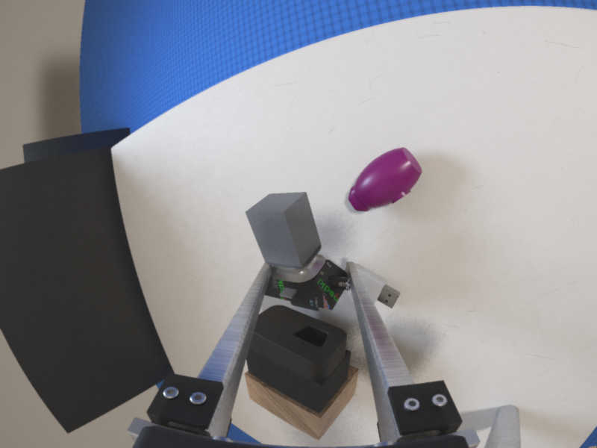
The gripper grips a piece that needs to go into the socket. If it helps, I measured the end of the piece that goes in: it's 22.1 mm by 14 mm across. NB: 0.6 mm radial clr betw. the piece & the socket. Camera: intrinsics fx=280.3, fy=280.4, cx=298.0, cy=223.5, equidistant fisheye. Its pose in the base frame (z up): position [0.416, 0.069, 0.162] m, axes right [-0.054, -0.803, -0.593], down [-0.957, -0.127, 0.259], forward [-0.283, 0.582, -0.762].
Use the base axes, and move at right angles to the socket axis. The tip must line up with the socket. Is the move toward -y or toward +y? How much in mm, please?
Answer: -y, 1.6 mm
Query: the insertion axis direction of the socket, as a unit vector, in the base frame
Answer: [-1.00, 0.05, 0.00]
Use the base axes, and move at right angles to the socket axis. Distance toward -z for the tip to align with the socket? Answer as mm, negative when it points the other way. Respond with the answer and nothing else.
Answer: 1.2
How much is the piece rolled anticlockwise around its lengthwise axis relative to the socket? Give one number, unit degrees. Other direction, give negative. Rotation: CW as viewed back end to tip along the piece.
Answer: 4
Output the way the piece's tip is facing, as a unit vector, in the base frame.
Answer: [-0.96, -0.08, -0.26]
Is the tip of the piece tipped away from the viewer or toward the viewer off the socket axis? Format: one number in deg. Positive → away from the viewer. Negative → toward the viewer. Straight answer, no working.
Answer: 9
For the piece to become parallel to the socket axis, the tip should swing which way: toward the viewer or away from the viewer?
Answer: toward
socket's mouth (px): [312, 334]
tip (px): [309, 301]
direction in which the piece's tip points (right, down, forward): [0.27, 0.86, 0.43]
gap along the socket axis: 28.9 mm
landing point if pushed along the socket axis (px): [309, 334]
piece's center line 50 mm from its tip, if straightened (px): [309, 227]
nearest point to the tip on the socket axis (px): [312, 301]
